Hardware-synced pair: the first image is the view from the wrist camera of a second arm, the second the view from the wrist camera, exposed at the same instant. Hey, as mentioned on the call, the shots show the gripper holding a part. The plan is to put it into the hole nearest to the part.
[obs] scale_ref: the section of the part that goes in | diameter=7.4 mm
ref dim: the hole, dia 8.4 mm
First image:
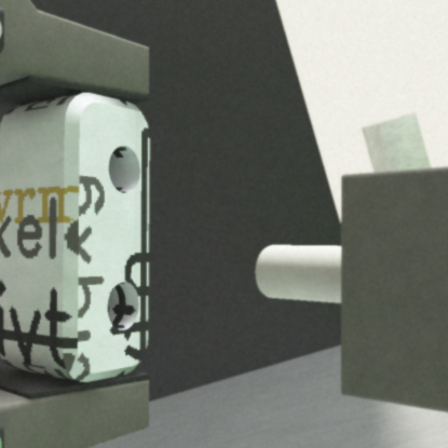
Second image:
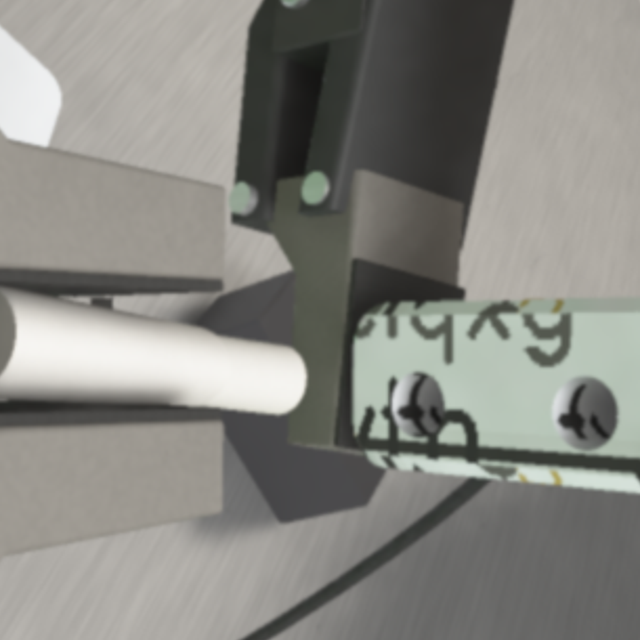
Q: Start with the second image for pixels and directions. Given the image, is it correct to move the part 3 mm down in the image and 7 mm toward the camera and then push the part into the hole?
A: Not yet. That move goes the wrong way. Tilt the part's tail end 6° down in the image, pivoting on its tip. Move the part 3 mm down in the image and 7 mm away from the camera. Then slide it straight in.
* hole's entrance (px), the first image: (123, 305)
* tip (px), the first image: (270, 271)
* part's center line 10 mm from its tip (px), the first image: (334, 274)
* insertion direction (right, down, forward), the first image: [-0.73, 0.00, 0.68]
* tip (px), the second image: (282, 380)
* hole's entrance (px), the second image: (417, 405)
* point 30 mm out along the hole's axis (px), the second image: (242, 409)
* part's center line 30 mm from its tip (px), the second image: (55, 350)
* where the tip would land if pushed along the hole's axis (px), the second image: (464, 378)
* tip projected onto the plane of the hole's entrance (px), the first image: (110, 265)
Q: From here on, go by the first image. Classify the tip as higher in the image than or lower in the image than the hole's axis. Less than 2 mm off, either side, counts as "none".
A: higher
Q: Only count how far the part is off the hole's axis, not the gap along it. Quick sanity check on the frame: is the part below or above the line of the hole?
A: Above
